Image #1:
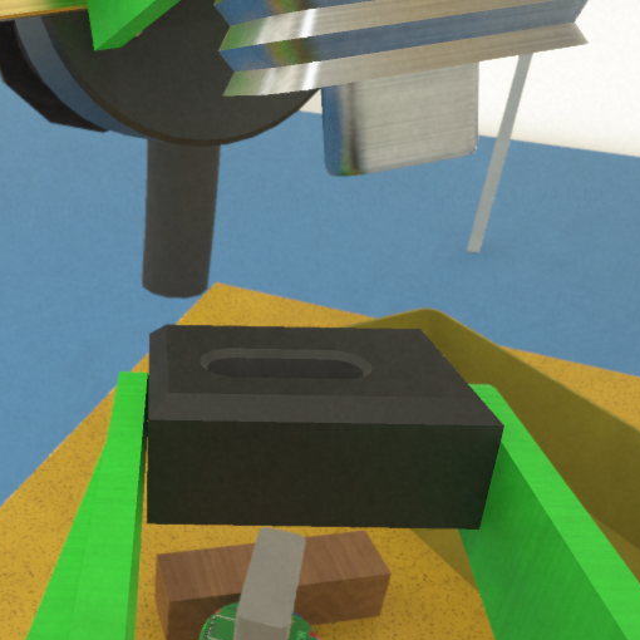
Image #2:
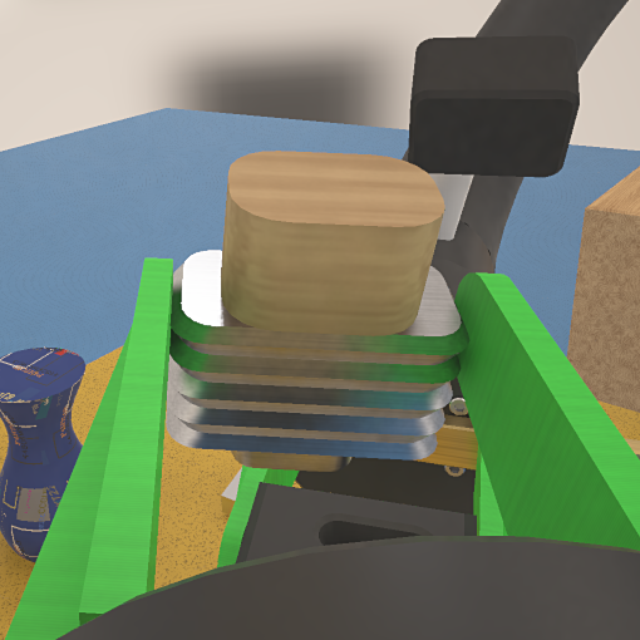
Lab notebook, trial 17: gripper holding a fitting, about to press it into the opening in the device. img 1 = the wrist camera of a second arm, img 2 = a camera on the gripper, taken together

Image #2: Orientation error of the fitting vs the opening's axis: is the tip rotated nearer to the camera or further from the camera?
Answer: Further

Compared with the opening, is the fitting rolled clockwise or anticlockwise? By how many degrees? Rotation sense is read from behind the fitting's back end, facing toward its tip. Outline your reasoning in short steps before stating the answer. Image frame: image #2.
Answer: Across its tip, its midline runs from [232, 450] to [346, 456]
Matched to the opening, that would run from [234, 439] to [347, 468]
So it's rolled about 15° anticlockwise
Answer: Anticlockwise, 15°

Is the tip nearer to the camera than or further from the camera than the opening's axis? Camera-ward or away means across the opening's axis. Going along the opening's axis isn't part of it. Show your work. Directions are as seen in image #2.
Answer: Image #2: tip at [289, 453], opening at [374, 538]
Image #1: tip at [401, 162], opening at [285, 363]
Let g be the gap along the axis, d the offset away from image #2's camera, and s the offset to the right in image #2
s ≈ -14.8 mm
In image #2 it looks 12.1 mm out along the axis: 0.67 g + 0.74 d + 0.05 s = 12.1
In image #1 it looks 27.1 mm out along the axis: 0.92 g - 0.37 d - 0.13 s = 27.1
Solving: g = 25.2 mm, d = -5.4 mm
Answer: Nearer

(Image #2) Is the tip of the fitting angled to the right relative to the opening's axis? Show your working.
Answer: Tip at [289, 453]
50 mm back along its center line: [331, 199]
If it were straight, that would be at [277, 185]
The difference has a component of 53.8 px to the right
At about 7.37 px/mm, that's 53.8 / 7.37 = 7.3 mm
Its back end leans asin(7.3 / 50) = 8° that way, so its tip points to the left
Answer: No

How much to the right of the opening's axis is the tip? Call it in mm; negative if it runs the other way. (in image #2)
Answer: -14.8

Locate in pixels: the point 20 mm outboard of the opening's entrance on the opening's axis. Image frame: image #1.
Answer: [300, 214]

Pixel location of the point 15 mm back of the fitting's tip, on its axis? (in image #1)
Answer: [399, 37]

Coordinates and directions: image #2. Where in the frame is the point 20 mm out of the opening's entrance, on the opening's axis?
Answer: [376, 458]

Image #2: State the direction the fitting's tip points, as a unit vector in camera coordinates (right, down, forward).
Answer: [-0.02, 0.83, 0.56]

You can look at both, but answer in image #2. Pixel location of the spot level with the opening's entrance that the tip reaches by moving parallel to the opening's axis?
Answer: [294, 555]

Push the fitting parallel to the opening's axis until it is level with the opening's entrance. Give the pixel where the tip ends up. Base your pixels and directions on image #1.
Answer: [374, 344]
